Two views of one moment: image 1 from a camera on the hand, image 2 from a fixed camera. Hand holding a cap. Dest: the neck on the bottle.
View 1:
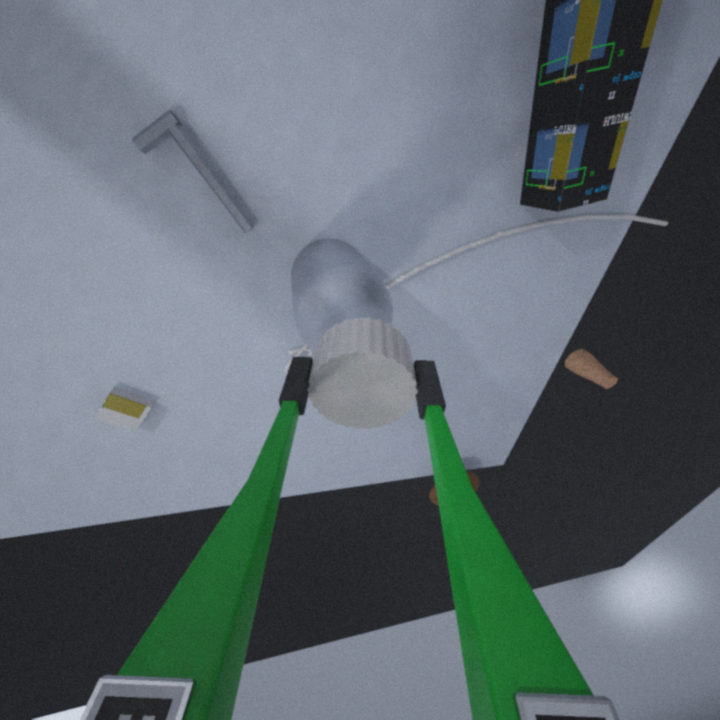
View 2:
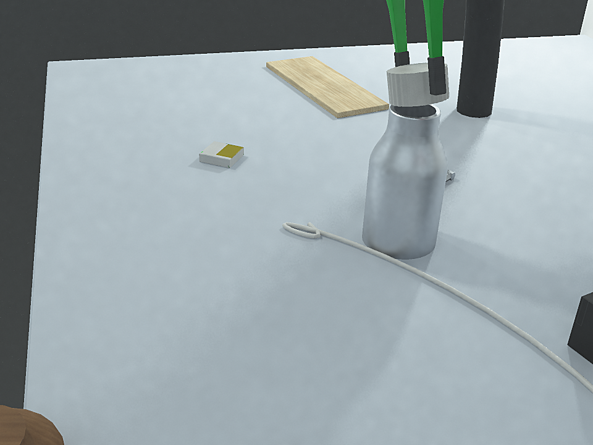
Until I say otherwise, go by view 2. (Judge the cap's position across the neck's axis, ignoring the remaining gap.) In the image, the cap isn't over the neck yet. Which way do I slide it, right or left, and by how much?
Left, 2.2 mm
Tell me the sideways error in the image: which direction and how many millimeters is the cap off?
Right, 2.2 mm
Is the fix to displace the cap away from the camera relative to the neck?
No
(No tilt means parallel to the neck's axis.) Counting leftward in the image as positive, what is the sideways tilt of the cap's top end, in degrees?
11°
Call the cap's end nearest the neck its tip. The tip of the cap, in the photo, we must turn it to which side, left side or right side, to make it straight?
left
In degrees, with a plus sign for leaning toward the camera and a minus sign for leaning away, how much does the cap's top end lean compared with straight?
-9°
